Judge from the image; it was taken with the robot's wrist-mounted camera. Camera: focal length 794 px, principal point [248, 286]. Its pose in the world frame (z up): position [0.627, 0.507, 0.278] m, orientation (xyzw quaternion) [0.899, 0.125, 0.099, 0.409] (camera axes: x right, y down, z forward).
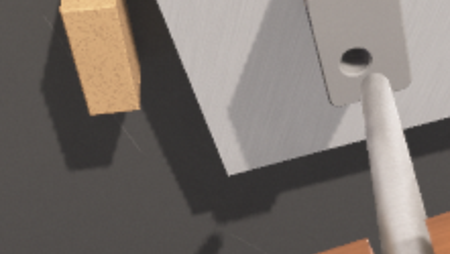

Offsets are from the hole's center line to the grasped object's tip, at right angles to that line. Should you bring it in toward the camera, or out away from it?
Out away from it
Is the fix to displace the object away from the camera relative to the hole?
Yes
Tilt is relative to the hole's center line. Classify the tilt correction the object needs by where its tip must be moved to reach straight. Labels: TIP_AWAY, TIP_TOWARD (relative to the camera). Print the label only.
TIP_TOWARD
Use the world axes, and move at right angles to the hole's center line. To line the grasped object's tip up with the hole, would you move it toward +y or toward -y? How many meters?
0.0031 m -y
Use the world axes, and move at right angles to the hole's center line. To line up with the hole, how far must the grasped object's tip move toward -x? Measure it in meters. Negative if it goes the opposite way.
0.0019
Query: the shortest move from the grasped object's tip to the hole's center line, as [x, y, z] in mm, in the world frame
[-1.9, -3.1, 0.0]
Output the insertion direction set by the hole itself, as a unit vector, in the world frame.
[0.00, 0.00, -1.00]
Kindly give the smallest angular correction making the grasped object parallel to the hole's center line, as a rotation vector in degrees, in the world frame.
[18, 16, 0]
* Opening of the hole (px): [355, 62]
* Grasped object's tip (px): [374, 88]
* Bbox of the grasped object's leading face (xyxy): [359, 73, 389, 102]
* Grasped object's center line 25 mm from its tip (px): [379, 110]
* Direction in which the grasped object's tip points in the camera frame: [0.09, -0.47, 0.88]
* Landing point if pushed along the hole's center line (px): [364, 55]
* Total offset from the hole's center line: 0.0036 m
